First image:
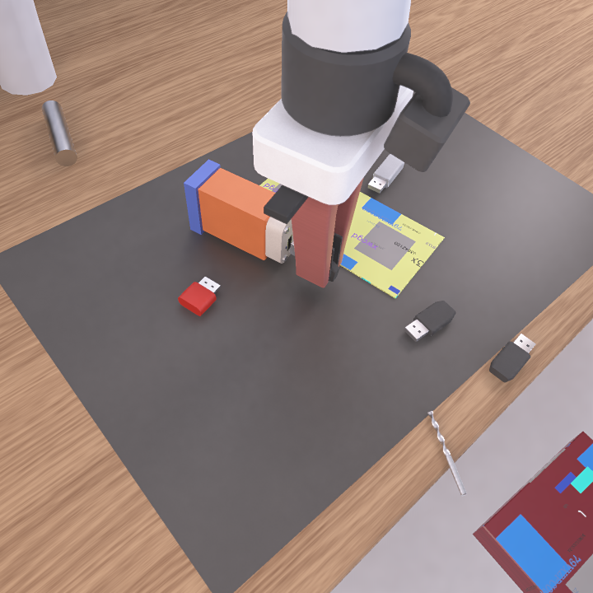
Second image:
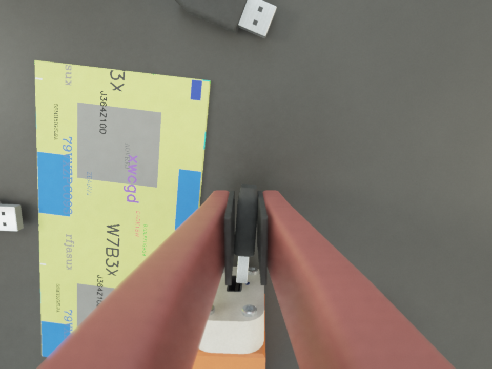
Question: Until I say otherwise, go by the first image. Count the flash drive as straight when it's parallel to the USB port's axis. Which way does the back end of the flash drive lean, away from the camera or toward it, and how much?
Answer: Away from the camera, 2.2 degrees.

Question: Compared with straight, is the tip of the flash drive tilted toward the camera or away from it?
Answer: The tip is tilted 2.2° toward the camera.

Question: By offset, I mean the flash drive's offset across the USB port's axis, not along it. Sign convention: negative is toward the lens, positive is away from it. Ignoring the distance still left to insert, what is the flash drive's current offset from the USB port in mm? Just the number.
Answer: -3

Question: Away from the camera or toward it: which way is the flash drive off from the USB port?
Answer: toward

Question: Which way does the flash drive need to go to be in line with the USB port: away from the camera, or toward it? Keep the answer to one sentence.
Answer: It needs to go away from the camera.

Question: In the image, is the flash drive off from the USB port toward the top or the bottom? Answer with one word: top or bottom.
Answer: bottom

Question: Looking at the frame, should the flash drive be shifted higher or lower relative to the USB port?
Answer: Higher

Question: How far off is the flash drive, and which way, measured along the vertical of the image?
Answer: 1 mm toward the bottom

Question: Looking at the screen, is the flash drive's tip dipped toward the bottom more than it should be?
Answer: No

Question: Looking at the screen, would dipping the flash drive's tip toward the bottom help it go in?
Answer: Yes

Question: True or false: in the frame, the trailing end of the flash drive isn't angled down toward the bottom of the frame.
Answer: False
